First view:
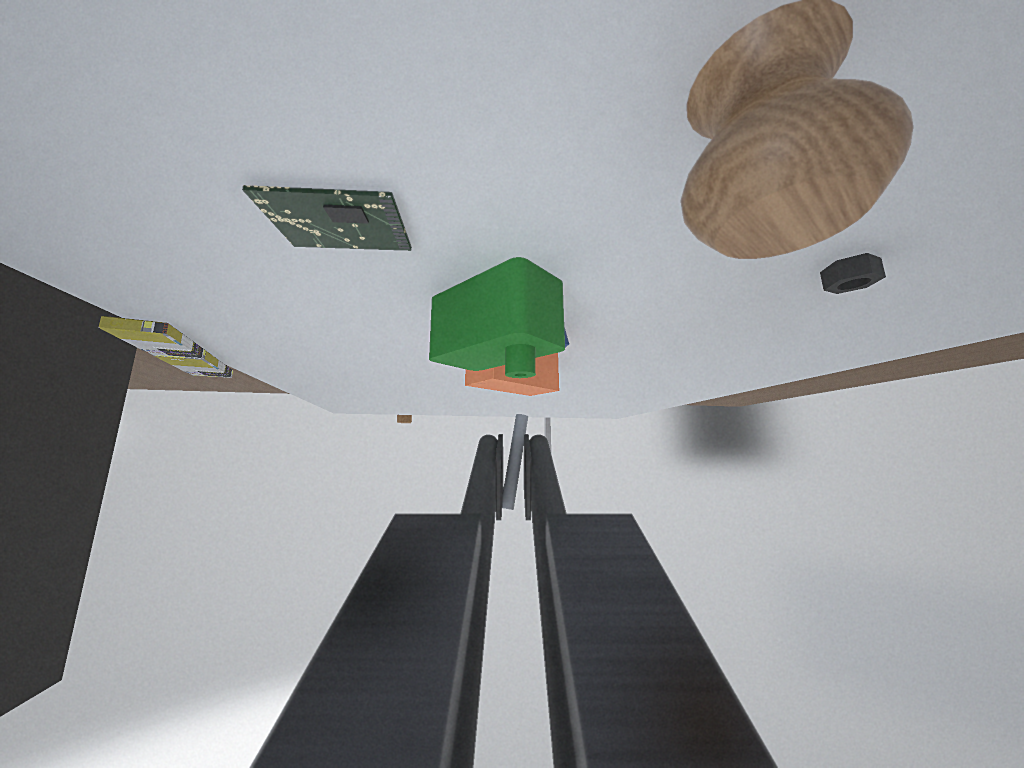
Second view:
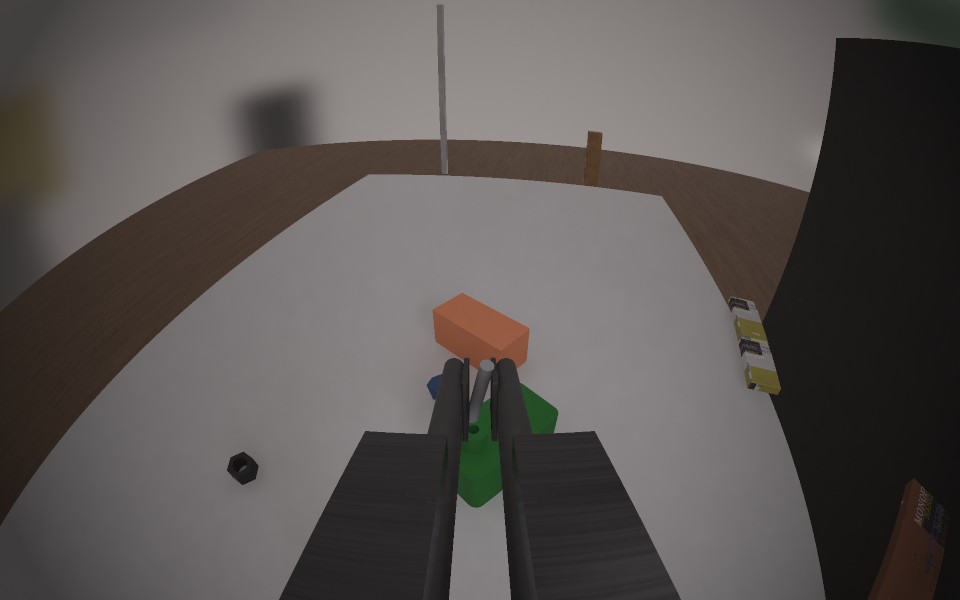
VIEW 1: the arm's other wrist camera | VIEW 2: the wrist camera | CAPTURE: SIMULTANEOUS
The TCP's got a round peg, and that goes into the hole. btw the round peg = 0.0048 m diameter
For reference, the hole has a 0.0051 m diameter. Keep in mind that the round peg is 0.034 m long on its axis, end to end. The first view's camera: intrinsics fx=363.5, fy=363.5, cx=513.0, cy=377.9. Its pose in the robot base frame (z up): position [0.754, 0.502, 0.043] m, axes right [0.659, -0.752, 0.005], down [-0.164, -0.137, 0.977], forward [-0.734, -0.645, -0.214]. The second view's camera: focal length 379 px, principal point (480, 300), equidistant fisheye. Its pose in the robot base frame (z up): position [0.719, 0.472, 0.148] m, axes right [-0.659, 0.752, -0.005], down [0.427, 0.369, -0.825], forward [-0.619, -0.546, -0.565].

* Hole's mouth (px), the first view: (520, 374)
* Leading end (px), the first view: (522, 415)
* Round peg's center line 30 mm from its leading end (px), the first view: (508, 496)
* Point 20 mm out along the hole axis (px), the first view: (520, 423)
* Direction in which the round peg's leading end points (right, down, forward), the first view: [0.17, -0.93, 0.33]
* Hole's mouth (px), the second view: (473, 429)
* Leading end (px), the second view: (471, 417)
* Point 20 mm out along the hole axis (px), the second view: (472, 400)
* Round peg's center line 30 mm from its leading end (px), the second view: (484, 372)
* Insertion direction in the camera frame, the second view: [0.01, 0.83, 0.56]
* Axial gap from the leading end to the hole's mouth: 0.018 m
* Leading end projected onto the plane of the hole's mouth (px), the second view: (472, 442)
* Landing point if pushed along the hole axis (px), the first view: (521, 370)

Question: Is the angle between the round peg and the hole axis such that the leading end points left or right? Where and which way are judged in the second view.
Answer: Left

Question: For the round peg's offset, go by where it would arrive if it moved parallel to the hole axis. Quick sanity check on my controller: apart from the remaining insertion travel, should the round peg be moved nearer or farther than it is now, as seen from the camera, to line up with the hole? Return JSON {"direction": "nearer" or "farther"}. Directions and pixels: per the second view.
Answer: {"direction": "farther"}

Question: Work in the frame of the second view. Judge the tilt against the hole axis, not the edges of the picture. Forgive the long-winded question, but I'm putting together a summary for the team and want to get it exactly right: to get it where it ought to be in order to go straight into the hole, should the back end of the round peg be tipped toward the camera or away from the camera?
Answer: Away

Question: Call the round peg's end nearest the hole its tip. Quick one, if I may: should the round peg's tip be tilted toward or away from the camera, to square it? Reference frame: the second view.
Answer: Toward

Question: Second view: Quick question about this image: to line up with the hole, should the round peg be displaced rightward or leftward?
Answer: It should be displaced rightward.
